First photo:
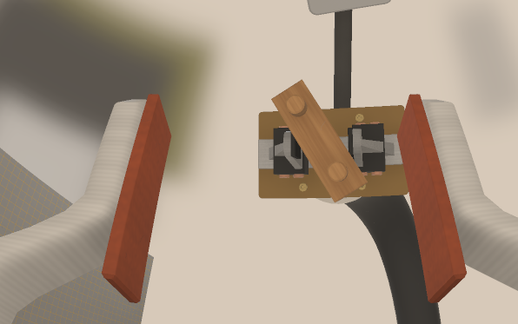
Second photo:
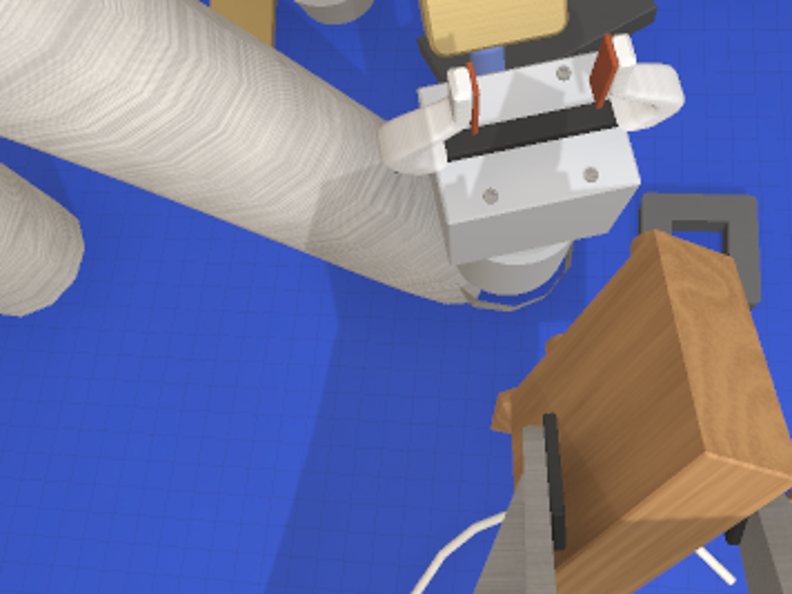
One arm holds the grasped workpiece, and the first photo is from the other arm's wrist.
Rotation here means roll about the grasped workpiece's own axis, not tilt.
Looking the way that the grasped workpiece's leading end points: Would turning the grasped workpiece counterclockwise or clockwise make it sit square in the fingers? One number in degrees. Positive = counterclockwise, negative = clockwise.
31
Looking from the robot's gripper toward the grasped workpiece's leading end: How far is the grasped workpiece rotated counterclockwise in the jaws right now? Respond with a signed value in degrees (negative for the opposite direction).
-31
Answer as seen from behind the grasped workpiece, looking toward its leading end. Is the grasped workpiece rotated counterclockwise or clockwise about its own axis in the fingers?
clockwise
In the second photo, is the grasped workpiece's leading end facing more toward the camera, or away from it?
away
